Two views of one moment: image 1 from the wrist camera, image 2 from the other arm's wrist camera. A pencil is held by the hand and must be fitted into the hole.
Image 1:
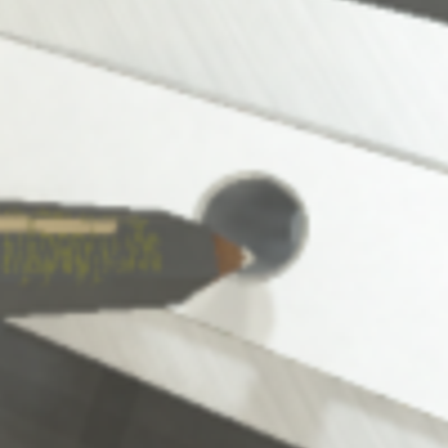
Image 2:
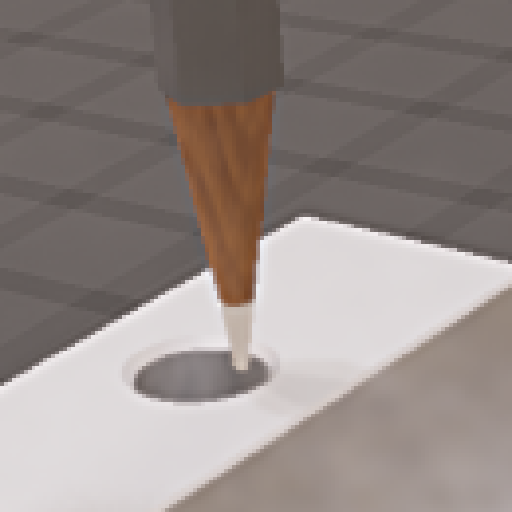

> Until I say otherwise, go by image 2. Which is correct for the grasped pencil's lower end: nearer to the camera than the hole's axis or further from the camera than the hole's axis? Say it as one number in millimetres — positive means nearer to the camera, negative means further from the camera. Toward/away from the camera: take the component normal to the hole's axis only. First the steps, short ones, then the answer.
Image 2: leading end at x=242, y=368, hole at x=200, y=367
Image 1: leading end at x=249, y=258, hole at x=248, y=227
Let g be the gap along the axis, d the offset away from image 2's camera, and s the offset to the right in image 2
s ≈ 3.2 mm
In image 2 it looks -0.3 mm out along the axis: 0.91 g + 0.42 d = -0.3
In image 1 it looks -0.3 mm out along the axis: 0.3 g - 0.88 d - 0.37 s = -0.3
Solving: g = 0.1 mm, d = -1.0 mm
=> 1.0
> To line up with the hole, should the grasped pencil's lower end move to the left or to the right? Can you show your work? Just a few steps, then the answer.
Leading end at x=242, y=368, hole at x=200, y=367
Gap along the axis ≈ 0.2 mm
Pushed straight in, it lands at x=242, y=369
Its miss has a component of 41.3 px to the right
Scale that way ≈ 12.88 px/mm
Offset = 41.3 / 12.88 = 3.2 mm
=> Left
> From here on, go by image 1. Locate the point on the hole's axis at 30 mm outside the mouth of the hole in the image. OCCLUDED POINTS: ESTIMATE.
x=145, y=222
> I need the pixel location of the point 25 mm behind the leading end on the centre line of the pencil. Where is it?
x=165, y=258
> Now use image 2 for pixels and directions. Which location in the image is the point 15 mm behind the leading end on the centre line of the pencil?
x=228, y=188
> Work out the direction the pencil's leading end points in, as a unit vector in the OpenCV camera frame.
[0.07, 0.95, 0.29]
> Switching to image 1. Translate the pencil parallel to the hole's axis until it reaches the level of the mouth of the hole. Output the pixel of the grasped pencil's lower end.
x=249, y=258
